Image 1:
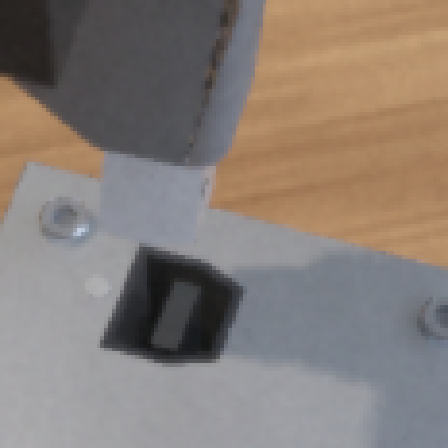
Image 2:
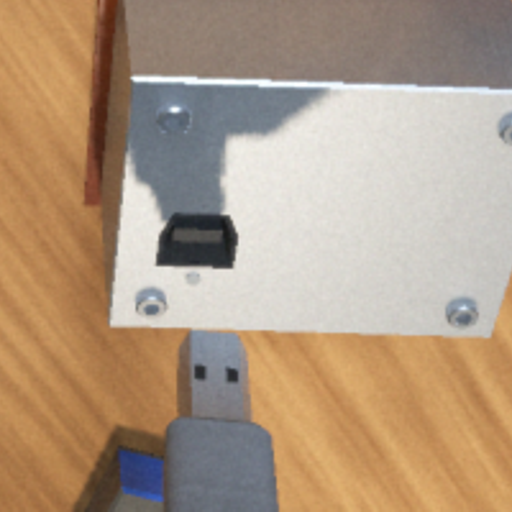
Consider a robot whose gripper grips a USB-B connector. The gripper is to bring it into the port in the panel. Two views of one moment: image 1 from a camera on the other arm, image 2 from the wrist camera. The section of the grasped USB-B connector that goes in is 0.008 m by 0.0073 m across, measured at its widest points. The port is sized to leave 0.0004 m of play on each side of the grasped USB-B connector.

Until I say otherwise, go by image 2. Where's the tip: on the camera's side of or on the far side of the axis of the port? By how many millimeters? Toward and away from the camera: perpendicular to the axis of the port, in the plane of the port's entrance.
far side, 1.3 mm
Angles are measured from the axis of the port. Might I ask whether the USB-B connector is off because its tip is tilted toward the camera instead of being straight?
No
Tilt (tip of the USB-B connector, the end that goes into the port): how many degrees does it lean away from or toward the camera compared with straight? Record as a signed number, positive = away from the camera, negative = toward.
4°
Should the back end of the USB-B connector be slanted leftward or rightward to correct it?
It should be slanted rightward.
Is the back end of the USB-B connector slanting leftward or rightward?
It slants leftward.
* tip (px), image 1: [157, 206]
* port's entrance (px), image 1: [175, 310]
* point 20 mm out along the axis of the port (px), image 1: [172, 171]
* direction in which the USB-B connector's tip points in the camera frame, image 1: [0.02, 0.51, 0.86]
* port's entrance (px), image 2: [198, 240]
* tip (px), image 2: [212, 352]
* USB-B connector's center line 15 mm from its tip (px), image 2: [217, 478]
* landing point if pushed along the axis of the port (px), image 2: [196, 248]
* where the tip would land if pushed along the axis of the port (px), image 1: [160, 305]
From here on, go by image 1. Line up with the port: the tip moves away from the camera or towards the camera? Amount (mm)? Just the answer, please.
towards, 0.5 mm
